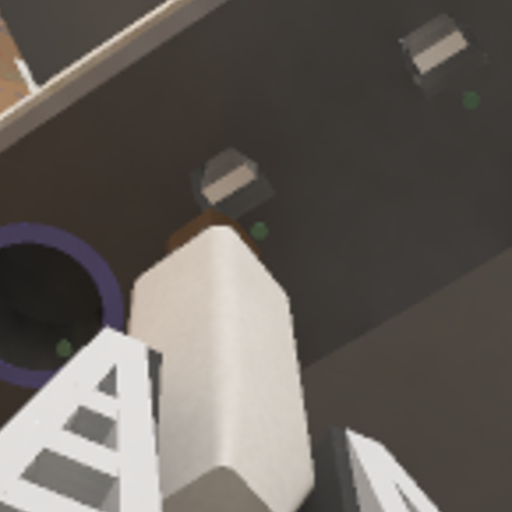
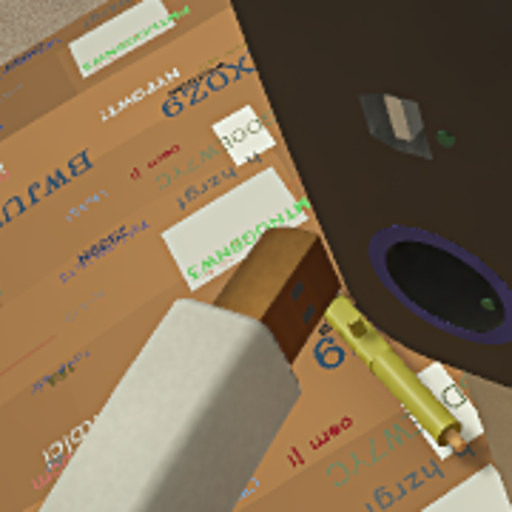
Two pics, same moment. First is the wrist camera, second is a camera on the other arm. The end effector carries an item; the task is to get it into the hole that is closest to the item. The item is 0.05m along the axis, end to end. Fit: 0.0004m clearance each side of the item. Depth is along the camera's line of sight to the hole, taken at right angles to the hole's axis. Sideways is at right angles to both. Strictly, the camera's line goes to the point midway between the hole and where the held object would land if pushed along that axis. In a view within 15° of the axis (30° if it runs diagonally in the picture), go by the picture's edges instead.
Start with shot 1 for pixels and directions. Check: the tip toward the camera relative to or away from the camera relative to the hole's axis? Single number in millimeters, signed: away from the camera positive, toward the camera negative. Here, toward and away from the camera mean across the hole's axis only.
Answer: +0.6

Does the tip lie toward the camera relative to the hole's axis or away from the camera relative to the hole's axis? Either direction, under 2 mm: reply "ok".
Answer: ok

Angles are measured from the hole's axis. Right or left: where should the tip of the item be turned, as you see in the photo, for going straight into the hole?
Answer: right

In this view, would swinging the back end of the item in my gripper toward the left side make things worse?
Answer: No

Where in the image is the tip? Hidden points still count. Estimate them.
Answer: (210, 246)

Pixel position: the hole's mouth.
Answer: (228, 186)

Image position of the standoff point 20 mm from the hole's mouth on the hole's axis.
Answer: (221, 249)

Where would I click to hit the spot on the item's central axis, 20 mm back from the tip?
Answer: (211, 331)

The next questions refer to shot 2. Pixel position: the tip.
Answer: (303, 252)

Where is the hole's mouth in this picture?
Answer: (394, 123)

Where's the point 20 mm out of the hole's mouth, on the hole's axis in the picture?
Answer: (291, 260)

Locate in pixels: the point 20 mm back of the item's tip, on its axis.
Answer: (198, 410)

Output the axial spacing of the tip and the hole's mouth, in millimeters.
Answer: 18.0

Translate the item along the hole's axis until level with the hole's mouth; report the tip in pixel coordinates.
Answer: (394, 131)

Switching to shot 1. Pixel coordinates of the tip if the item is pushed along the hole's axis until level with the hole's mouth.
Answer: (218, 189)
